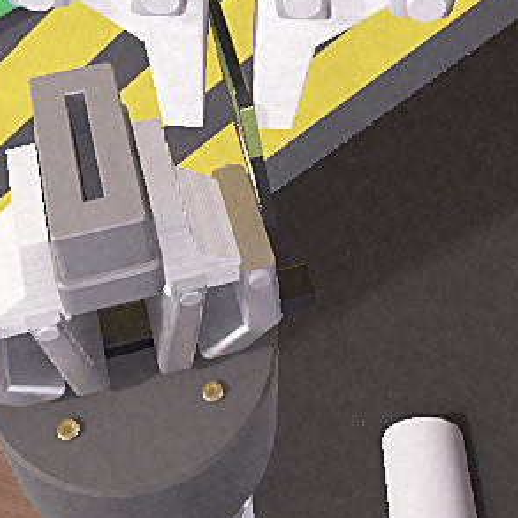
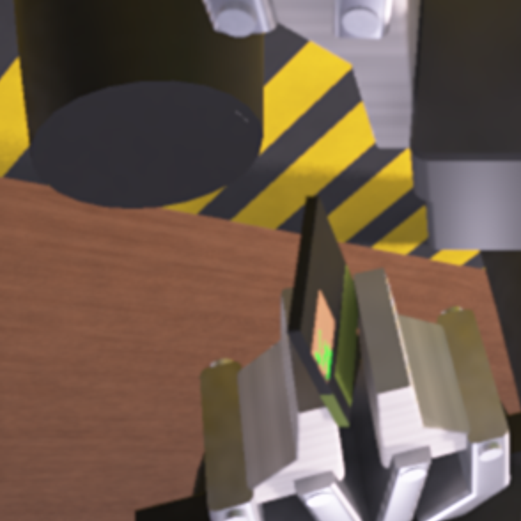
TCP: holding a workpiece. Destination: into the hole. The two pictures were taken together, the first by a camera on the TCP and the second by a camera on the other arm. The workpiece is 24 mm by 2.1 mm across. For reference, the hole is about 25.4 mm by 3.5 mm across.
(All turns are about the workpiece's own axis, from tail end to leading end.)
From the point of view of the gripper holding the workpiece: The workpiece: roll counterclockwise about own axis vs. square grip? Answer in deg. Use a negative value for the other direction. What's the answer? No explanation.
15

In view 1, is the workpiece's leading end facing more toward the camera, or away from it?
Away

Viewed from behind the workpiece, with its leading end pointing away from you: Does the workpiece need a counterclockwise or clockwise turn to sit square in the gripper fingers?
Clockwise

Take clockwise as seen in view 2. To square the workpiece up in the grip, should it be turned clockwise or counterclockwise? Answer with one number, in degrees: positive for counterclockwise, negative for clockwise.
15
